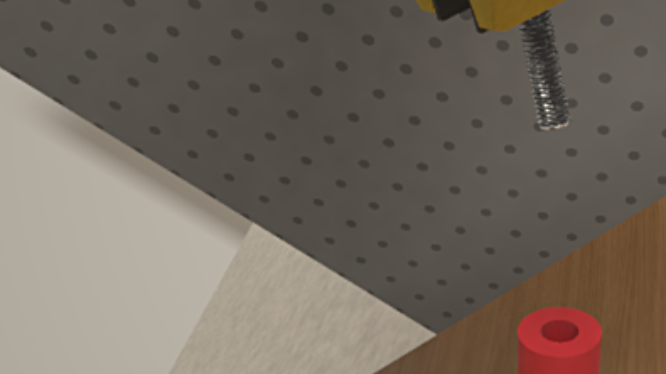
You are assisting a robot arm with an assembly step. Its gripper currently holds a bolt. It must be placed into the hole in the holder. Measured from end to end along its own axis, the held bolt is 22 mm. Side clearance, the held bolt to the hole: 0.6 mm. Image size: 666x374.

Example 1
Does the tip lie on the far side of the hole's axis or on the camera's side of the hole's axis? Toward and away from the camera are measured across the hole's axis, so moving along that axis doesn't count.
camera's side

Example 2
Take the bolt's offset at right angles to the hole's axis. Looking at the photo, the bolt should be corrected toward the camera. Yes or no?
No

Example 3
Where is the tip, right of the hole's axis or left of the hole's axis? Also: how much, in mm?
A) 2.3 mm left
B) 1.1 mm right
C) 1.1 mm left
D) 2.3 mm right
C

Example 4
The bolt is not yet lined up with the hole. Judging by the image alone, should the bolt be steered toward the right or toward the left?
Toward the right

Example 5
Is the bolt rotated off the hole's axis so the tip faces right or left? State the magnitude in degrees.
right, 11 degrees

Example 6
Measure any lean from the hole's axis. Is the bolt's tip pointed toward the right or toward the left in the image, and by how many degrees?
Toward the right, 11°

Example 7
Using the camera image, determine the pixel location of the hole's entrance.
(559,330)

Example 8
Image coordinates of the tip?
(555,124)

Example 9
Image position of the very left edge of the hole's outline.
(540,330)

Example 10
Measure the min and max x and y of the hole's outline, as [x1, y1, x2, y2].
[540, 319, 578, 342]

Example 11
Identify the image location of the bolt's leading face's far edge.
(555,119)

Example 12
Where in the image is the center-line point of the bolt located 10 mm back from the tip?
(539,44)

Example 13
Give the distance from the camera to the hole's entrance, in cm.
10.5 cm

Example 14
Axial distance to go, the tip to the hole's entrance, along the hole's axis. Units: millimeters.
29.6 mm

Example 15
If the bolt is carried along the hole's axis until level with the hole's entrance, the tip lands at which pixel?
(551,335)

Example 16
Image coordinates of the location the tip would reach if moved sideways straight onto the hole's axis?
(563,121)
